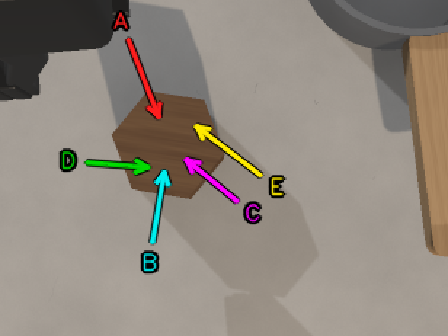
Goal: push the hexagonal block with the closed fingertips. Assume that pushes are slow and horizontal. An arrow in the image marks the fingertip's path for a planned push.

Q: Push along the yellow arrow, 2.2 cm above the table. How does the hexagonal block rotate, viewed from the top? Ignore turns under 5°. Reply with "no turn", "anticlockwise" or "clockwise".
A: anticlockwise
